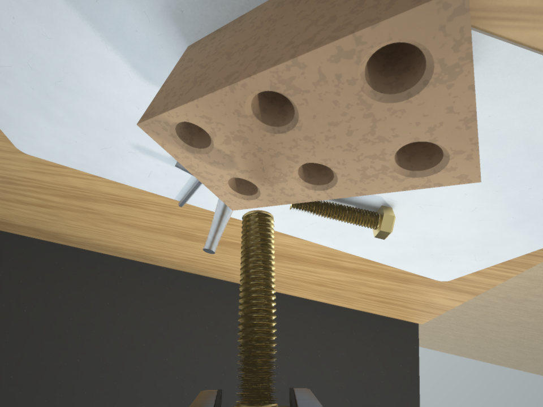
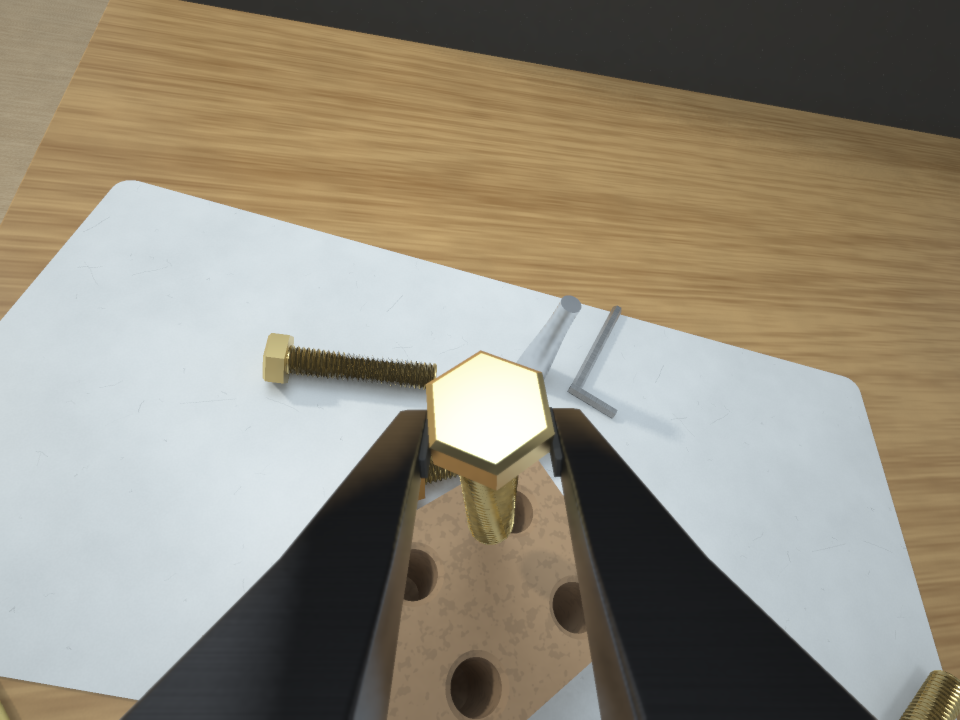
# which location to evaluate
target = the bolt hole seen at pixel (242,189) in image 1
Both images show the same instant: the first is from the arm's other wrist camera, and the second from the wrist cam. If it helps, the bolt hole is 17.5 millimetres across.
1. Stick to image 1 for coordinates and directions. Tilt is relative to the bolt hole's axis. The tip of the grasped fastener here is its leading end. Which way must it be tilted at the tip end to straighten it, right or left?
right
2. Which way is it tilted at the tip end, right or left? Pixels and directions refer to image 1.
left
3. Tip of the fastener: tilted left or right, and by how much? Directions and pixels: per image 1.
Left by 14°
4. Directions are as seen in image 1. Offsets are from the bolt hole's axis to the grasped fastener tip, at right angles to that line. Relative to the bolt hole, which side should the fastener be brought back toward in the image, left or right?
Left
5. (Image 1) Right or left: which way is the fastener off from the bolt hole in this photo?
It's off to the right.
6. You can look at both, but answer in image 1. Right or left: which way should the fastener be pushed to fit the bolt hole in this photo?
It should be pushed to the left.
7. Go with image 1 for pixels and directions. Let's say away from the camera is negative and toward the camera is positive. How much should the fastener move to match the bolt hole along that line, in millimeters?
-13.7 mm
